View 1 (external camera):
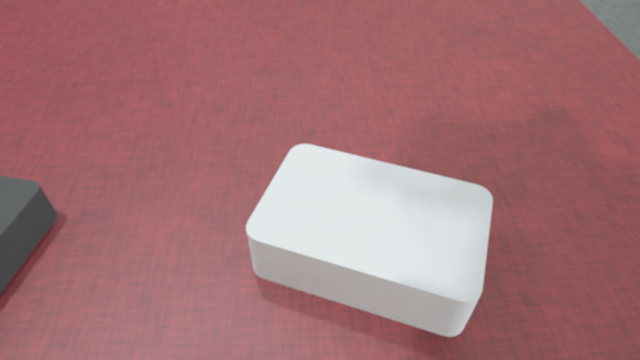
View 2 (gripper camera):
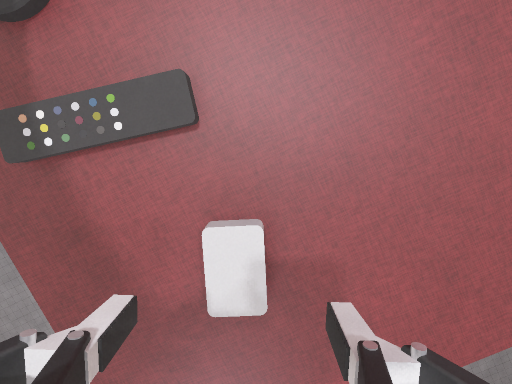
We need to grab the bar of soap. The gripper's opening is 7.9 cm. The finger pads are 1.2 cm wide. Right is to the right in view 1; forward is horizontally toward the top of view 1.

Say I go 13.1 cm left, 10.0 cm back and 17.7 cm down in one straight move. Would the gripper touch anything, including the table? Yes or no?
Yes
